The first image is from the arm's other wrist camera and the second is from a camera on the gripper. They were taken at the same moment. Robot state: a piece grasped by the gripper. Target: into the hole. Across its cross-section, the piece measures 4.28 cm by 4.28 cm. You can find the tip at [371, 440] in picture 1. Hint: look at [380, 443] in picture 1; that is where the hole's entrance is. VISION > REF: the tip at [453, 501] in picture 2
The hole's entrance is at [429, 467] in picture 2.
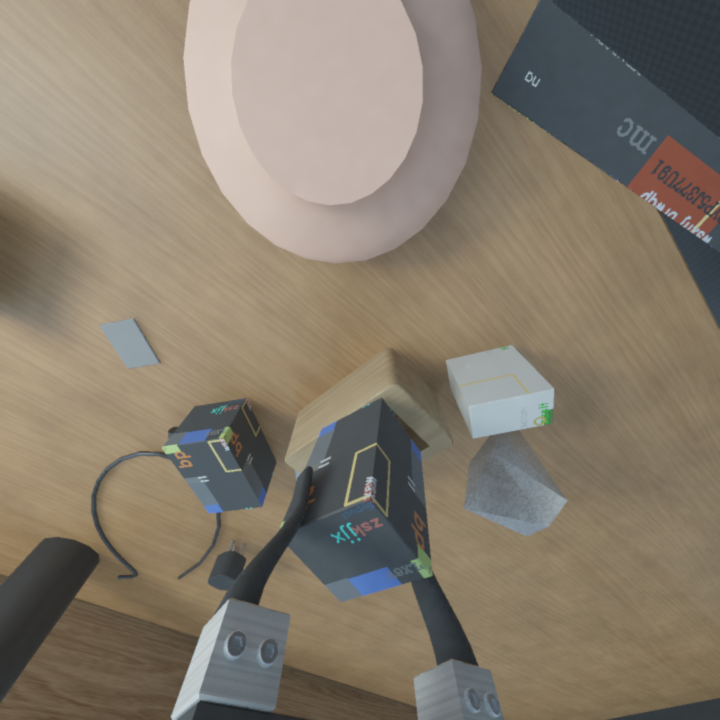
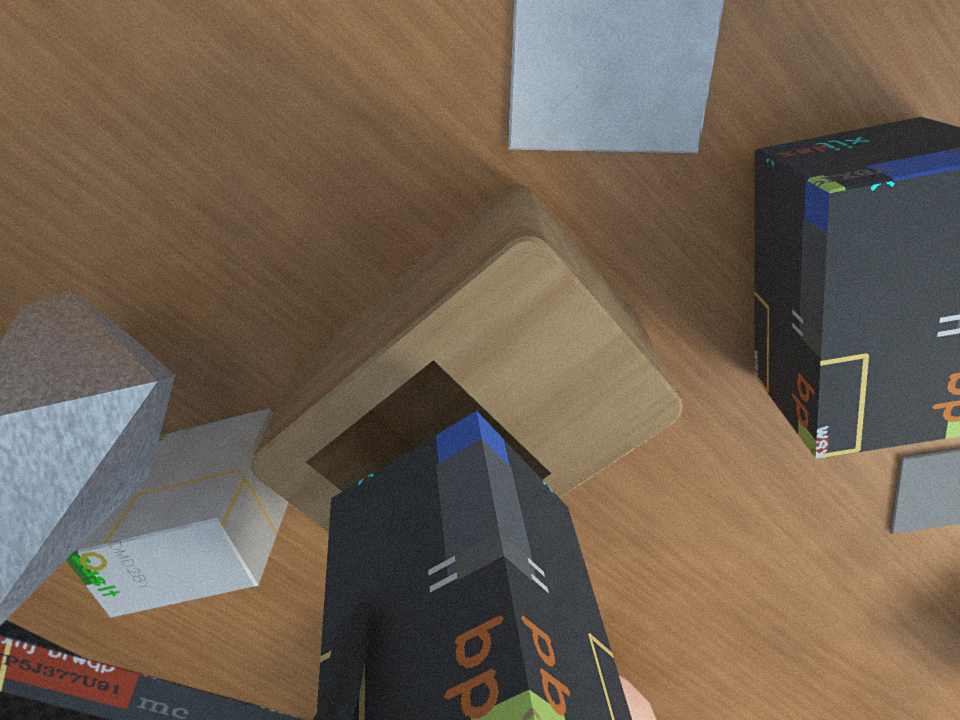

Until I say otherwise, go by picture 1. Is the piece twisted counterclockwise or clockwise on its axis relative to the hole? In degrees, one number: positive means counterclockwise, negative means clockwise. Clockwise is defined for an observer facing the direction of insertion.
-7
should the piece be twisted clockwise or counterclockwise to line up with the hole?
counterclockwise
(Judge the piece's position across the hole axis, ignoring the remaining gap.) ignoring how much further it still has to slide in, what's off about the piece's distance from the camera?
it's too close
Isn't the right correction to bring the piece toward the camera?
No
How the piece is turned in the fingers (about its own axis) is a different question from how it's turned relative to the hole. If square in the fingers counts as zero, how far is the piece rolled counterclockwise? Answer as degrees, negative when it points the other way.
-23
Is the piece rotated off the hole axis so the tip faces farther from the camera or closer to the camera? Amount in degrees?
8° farther
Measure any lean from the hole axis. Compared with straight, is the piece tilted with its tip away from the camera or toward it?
It's tilted with its tip away from the camera.
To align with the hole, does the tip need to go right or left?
Right
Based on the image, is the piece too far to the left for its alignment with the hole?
Yes
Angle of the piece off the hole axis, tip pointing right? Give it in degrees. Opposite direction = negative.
6
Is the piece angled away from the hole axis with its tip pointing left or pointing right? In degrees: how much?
6° right
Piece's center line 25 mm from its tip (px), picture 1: [366, 469]
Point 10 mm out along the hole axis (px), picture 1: [381, 456]
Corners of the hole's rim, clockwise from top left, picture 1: [330, 440], [385, 403], [430, 446], [375, 477]
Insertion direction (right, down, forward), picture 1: [0.01, -0.49, 0.87]
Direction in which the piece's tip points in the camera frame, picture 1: [0.13, -0.37, 0.92]
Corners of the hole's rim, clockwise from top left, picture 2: [305, 462], [433, 359], [551, 473], [426, 558]
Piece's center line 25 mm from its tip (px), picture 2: [464, 586]
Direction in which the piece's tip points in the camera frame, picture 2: [-0.13, -0.59, 0.80]
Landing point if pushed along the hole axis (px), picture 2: [454, 490]
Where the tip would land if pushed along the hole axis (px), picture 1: [370, 434]
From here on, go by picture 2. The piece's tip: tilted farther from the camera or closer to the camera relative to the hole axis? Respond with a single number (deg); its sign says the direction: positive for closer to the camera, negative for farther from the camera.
7
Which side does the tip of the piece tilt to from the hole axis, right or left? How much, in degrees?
7° left
